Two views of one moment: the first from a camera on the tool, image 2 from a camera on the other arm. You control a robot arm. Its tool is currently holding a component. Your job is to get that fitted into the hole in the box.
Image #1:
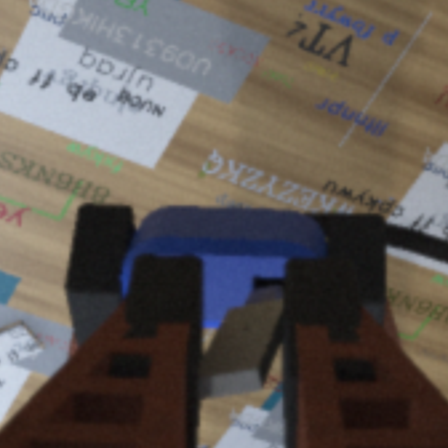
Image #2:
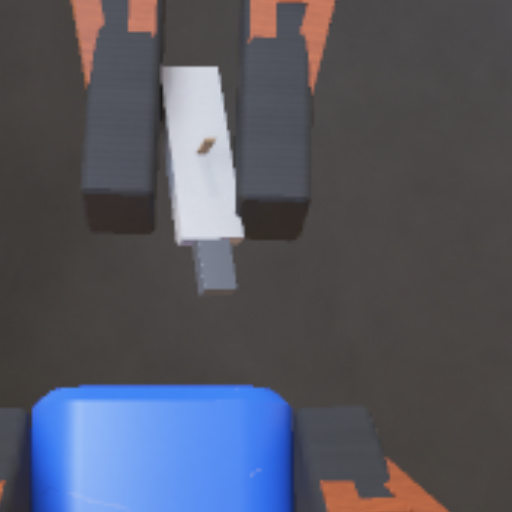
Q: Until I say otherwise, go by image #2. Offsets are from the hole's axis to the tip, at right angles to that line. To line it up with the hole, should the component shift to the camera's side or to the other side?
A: the camera's side
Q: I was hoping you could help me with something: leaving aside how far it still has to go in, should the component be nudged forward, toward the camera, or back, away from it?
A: forward
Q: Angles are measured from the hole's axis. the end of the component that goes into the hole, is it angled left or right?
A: right
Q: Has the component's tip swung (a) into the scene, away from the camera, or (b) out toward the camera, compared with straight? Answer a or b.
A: b
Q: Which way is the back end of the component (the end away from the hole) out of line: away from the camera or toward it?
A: Away from the camera
